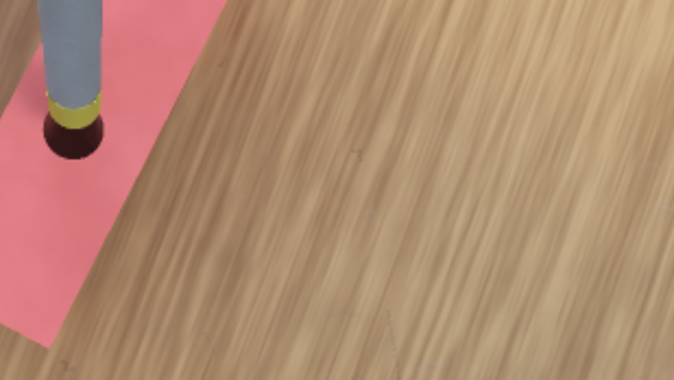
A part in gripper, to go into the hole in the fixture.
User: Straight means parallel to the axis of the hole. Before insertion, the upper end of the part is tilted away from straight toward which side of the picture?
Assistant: Left
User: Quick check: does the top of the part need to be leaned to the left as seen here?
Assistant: No.
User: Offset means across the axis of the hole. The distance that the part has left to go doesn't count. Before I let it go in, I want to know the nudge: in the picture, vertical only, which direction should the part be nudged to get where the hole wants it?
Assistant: Down
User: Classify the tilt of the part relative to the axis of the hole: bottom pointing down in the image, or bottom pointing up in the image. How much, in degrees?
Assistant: Down, 10°
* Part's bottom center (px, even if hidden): (74, 105)
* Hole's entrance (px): (73, 129)
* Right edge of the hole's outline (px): (104, 129)
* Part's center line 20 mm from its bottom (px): (72, 63)
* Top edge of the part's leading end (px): (74, 86)
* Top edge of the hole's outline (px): (73, 99)
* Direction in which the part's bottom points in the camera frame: [0.03, 0.32, 0.95]
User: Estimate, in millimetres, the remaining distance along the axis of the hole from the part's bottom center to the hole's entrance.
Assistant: Can't tell exactly when looking along the axis: probably 0 to 11 mm. A side view would help.
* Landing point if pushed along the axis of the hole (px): (74, 110)
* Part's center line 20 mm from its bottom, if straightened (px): (77, 84)
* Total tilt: 10°
